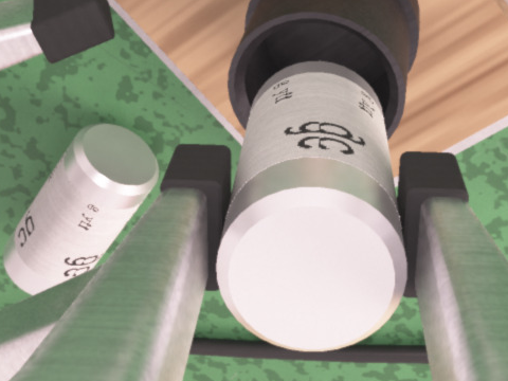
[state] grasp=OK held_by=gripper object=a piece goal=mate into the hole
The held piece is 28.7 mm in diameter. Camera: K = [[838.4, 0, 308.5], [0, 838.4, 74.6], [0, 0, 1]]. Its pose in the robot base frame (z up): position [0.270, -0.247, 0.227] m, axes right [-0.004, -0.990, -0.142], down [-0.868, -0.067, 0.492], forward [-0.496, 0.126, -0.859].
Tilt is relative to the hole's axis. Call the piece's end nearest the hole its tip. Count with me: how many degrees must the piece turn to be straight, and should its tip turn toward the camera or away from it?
11 degrees, toward the camera.
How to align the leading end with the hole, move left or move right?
left
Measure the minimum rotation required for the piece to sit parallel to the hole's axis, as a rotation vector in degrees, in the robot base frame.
[-7, -10, 0]
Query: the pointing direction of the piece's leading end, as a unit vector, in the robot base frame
[-0.17, 0.12, -0.98]
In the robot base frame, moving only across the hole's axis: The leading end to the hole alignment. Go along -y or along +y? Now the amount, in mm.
1.0 mm +y
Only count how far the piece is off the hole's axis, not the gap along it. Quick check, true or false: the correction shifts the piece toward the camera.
True
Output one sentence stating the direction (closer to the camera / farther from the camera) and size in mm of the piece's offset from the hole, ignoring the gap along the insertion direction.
The piece is 3.4 mm farther from the camera.
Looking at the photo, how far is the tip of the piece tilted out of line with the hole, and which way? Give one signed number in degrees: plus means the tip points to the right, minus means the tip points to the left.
-5°
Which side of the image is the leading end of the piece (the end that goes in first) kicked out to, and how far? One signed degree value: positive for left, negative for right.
5°
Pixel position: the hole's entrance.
(315, 93)
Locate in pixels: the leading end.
(316, 120)
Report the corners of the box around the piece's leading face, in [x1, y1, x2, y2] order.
[259, 67, 373, 172]
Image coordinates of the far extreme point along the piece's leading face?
(304, 171)
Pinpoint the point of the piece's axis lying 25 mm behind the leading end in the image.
(314, 172)
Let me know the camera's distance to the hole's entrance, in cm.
18.4 cm
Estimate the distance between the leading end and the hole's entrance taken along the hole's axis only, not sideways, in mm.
5.2
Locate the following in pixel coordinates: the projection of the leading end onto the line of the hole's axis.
(312, 105)
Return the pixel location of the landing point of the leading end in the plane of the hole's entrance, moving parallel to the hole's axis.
(319, 108)
